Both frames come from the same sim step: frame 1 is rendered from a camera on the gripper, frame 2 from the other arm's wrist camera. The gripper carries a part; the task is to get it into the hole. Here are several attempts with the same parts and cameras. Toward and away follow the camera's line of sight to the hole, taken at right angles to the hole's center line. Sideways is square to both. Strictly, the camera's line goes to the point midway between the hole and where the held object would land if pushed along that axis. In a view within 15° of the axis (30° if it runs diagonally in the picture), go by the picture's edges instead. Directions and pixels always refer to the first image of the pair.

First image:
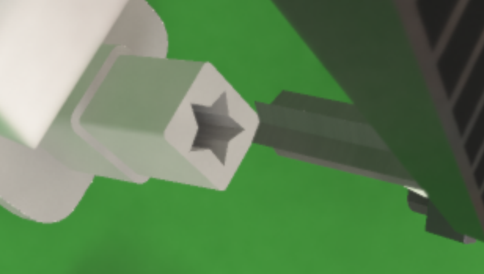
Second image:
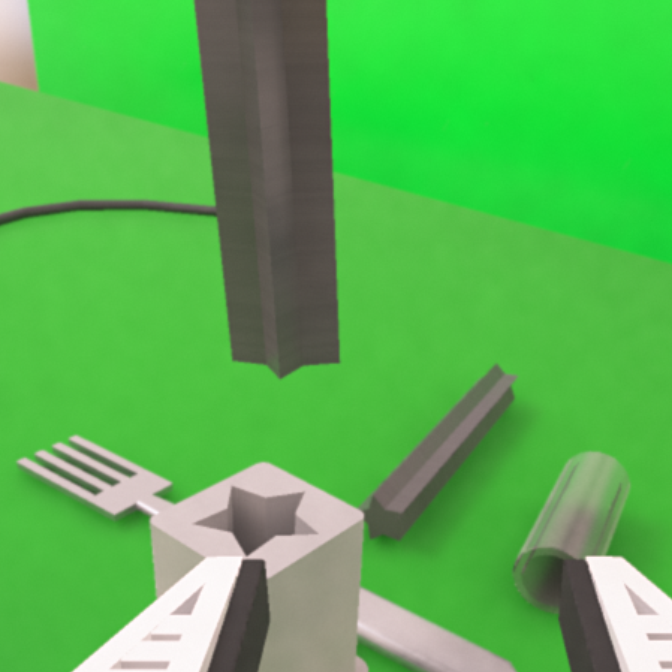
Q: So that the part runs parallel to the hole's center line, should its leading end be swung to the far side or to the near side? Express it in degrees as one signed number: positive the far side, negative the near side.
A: 1
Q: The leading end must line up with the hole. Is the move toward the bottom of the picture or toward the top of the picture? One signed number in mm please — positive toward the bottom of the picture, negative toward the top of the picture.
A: 2.8
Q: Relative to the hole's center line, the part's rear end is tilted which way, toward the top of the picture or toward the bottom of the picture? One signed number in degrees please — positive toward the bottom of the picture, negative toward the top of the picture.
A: 4
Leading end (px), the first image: [272, 122]
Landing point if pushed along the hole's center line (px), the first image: [199, 112]

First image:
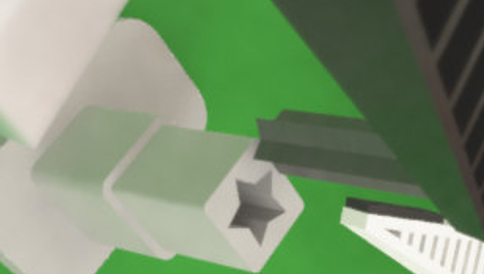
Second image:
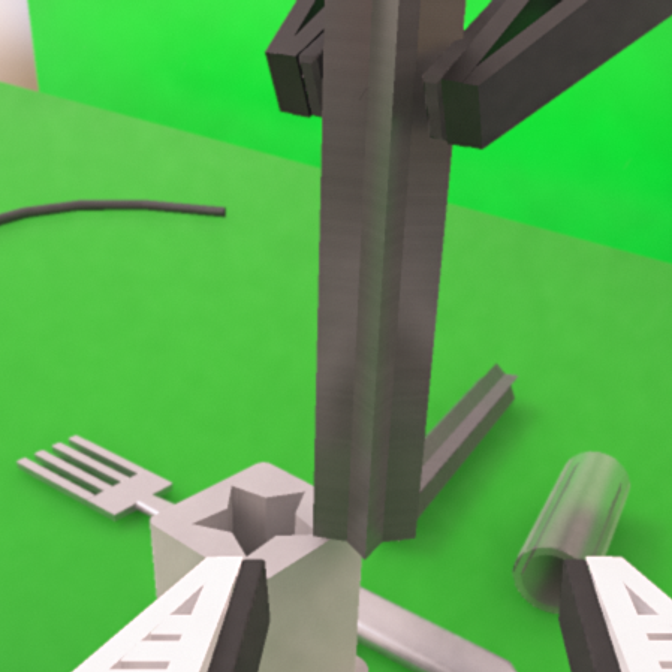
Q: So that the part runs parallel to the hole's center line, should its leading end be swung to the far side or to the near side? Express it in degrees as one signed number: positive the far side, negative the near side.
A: 0
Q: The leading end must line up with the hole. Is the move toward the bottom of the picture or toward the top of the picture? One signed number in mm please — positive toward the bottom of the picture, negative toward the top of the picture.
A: 14.1
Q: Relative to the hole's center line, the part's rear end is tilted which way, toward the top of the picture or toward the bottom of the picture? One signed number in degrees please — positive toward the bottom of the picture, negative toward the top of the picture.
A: 0
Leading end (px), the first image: [274, 140]
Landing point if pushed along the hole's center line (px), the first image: [271, 140]

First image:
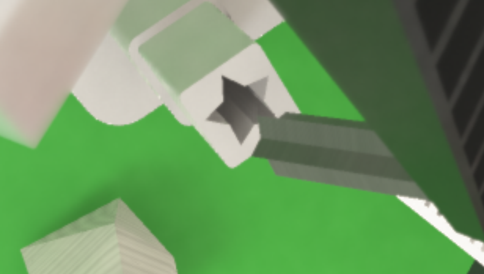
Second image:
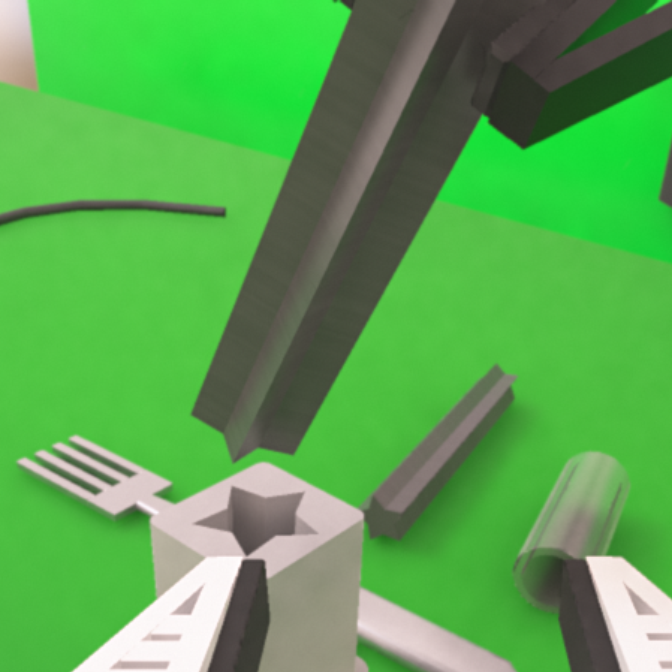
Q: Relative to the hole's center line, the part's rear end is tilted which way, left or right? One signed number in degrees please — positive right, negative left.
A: 27
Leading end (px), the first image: [273, 141]
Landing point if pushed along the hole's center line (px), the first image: [246, 114]
